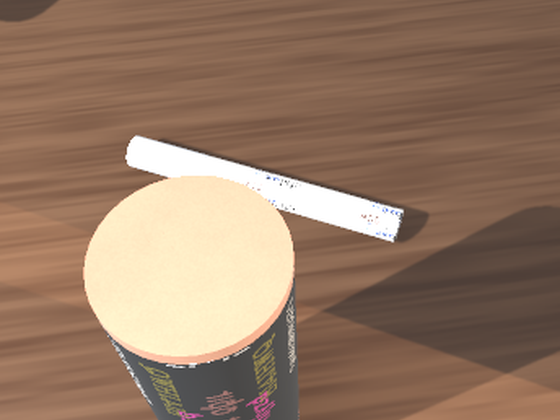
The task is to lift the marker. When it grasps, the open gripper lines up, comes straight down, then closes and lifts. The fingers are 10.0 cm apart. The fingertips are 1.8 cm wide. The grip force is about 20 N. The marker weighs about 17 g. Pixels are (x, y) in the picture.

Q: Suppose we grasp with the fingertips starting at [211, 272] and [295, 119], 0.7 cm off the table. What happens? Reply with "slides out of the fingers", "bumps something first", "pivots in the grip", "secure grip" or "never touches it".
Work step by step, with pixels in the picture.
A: Way in: clear.
The fingers overlap it by 0.9 cm from their tips.
Width at the pads: 1.6 cm
Once gripped, the pads press on it head-on.
Weight: about 17 g
Center of mass: [260, 186], 0.1 cm horizontally from the middle of where it's gripped
The pads can hold that.
Answer: secure grip
